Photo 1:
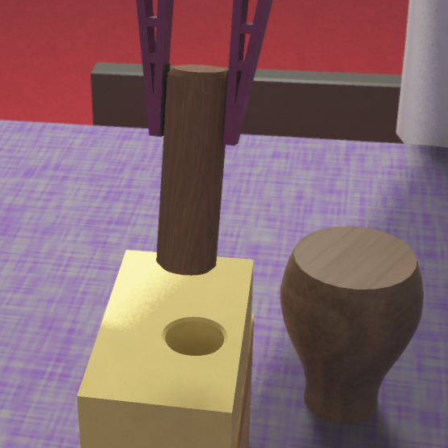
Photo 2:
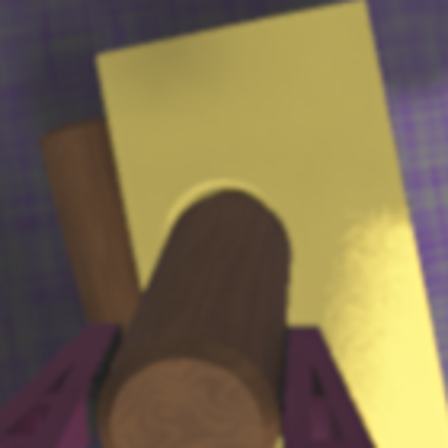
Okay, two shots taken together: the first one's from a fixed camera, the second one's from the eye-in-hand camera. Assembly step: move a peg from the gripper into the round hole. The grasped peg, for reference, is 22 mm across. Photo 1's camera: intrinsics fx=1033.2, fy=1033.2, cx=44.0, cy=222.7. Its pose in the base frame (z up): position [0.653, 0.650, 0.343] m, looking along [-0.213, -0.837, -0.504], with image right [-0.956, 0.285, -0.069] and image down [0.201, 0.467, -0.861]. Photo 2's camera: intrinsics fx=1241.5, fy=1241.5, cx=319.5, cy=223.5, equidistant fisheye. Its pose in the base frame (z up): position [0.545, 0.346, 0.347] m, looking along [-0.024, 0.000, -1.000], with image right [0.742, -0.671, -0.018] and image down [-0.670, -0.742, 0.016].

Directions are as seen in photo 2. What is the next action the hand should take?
Swing the peg's back end 15° toward the top of the picture, pivoting on its tip. Move the peg 4 mm left and 1 mm toward the top of the picture. Then guide it straight in.
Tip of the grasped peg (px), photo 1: [185, 267]
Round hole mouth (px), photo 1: [194, 335]
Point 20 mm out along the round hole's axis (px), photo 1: [194, 292]
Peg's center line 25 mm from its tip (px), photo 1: [190, 202]
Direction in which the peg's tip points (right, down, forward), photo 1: [-0.03, 0.96, 0.29]
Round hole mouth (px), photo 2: [224, 242]
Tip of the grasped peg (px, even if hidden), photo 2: [229, 251]
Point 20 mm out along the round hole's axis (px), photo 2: [214, 246]
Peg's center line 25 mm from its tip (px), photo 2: [218, 297]
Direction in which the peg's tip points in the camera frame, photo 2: [0.00, -0.27, 0.96]
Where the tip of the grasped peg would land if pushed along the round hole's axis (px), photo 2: [243, 245]
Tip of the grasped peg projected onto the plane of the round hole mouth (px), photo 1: [185, 333]
